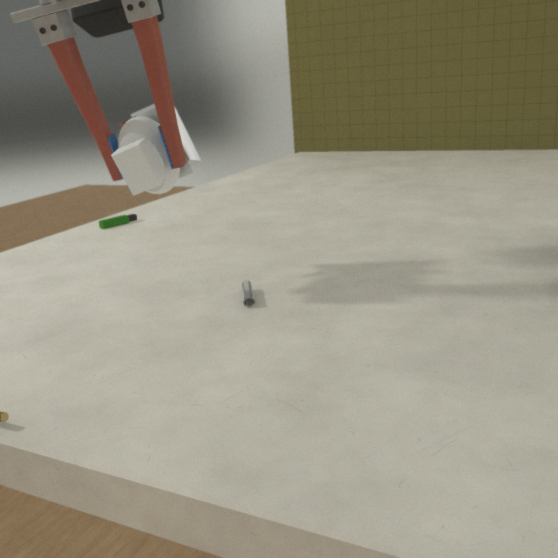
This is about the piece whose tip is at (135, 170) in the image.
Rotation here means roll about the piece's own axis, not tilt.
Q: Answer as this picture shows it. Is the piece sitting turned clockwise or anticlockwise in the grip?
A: Anticlockwise
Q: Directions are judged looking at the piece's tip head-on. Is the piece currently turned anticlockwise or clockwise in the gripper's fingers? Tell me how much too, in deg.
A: Anticlockwise, 10°
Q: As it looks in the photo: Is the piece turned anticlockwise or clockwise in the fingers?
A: Anticlockwise
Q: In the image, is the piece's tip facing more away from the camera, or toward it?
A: Toward
